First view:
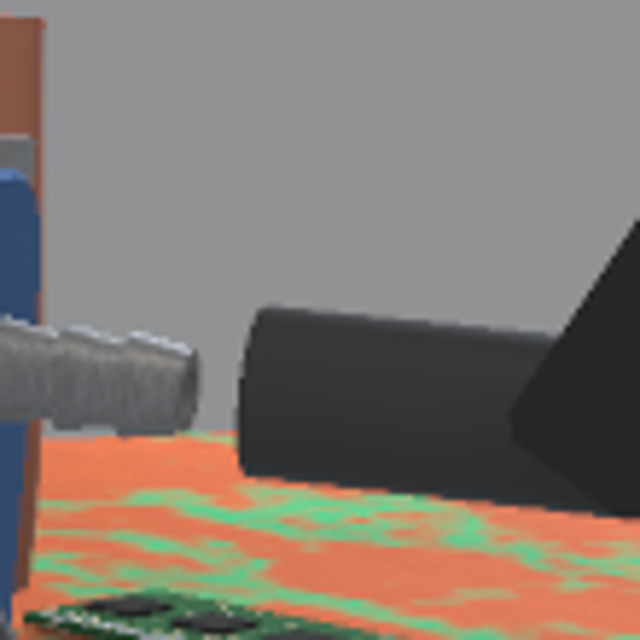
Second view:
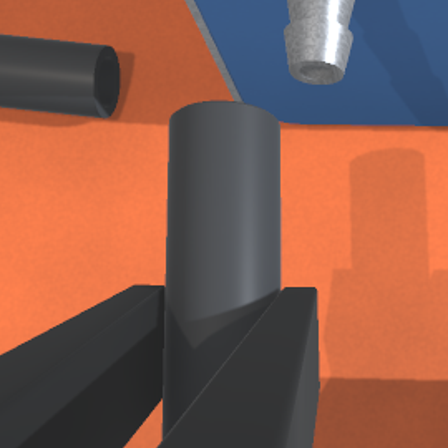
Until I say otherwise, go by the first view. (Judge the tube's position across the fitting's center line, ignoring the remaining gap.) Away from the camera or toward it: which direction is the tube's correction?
Away from the camera.
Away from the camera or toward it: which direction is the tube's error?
Toward the camera.
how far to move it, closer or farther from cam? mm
farther, 9.4 mm
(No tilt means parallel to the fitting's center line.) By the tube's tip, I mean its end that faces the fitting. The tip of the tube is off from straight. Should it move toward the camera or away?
away
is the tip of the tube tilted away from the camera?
no
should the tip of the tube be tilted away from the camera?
yes
